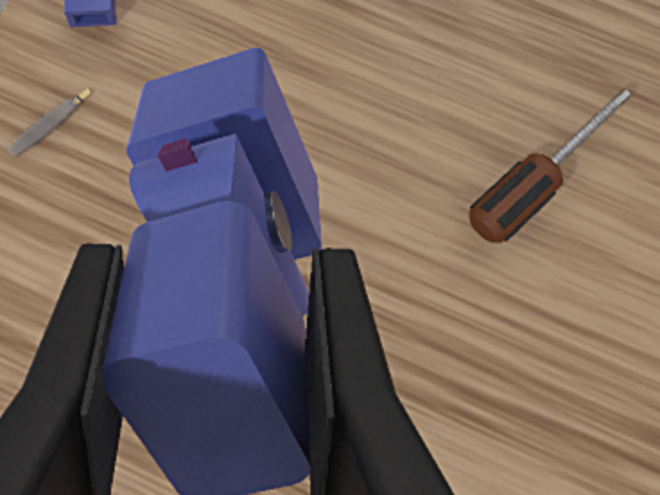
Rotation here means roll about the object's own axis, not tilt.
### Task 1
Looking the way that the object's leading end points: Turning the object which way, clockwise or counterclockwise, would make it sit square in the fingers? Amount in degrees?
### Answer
22.0 degrees clockwise
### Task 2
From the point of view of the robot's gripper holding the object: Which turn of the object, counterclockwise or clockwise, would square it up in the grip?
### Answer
clockwise
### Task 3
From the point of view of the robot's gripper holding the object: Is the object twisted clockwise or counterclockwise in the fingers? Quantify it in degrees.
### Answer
22.0 degrees counterclockwise
